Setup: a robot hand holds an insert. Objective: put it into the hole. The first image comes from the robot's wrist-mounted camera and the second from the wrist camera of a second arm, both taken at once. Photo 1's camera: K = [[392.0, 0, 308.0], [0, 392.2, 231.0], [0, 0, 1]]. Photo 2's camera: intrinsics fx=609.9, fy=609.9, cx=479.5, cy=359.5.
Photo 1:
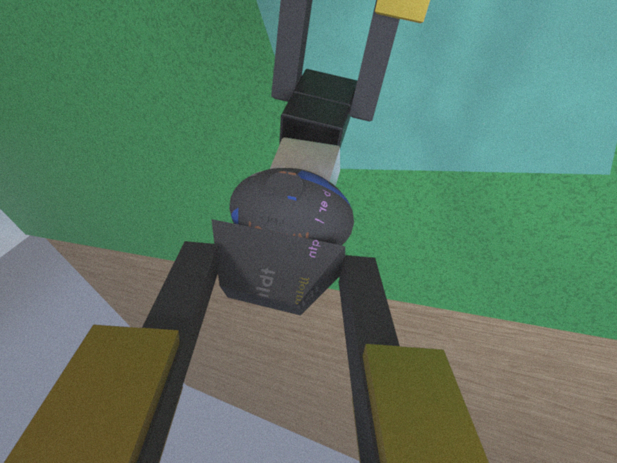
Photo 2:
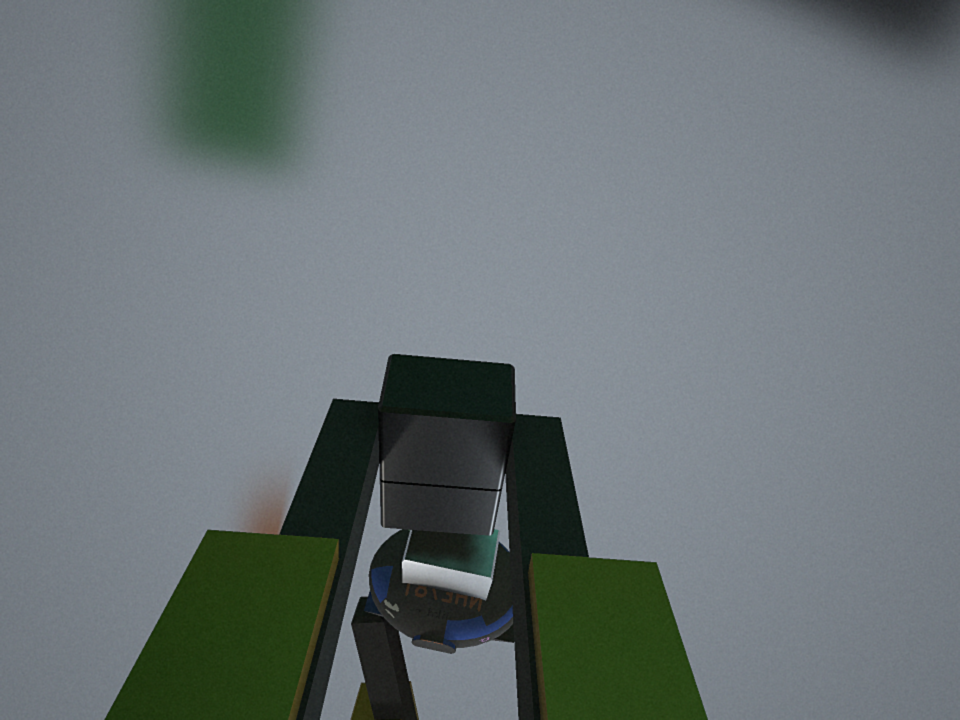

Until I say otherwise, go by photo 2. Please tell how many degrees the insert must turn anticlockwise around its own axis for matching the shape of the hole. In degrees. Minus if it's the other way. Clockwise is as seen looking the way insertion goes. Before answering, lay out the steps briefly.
Across its tip, its midline runs from [410, 535] to [494, 553]
Matched to the hole, that would run from [409, 541] to [495, 547]
So it's rolled about 8° anticlockwise
Final answer: -8

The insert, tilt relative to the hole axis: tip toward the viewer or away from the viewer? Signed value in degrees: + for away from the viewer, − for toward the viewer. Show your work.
Tip at [452, 544]
50 mm back along its center line: [445, 592]
If it were straight, that would be at [443, 616]
The difference has a component of 23.4 px away from the viewer
At about 2.55 px/mm, that's 23.4 / 2.55 = 9.2 mm
Its rear end leans asin(9.2 / 50) = 11° that way, so its tip points toward the viewer
Final answer: -11

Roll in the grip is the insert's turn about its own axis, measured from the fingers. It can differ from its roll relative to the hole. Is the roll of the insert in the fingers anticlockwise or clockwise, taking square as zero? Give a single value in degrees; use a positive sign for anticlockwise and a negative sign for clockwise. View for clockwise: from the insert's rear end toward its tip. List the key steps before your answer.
Across its tip, its midline runs from [410, 535] to [494, 553]
Square in the fingers, that would run from [409, 543] to [495, 545]
So it's rolled about 10° anticlockwise
Final answer: 10

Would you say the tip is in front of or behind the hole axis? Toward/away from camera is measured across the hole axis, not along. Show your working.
Photo 2: tip at [452, 544], hole at [439, 502]
Photo 1: tip at [312, 152], hole at [309, 137]
Let g be the gap along the axis, d the offset away from photo 2's camera, and s the offset to the right in photo 2
s ≈ 5.4 mm
In photo 2 it looks 12.8 mm out along the axis: 0.57 g - 0.82 d + 0.02 s = 12.8
In photo 1 it looks 6.1 mm out along the axis: 0.62 g + 0.76 d - 0.19 s = 6.1
Solving: g = 16.4 mm, d = -4.0 mm
Final answer: in front
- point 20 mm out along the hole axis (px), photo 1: [299, 161]
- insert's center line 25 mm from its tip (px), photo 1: [298, 192]
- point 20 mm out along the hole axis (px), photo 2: [436, 538]
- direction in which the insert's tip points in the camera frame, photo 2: [0.09, -0.61, -0.79]
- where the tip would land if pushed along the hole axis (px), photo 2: [456, 515]
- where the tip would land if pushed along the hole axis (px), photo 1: [320, 133]

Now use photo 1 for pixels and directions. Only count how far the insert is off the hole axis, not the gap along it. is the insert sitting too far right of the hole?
yes

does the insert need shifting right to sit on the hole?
no
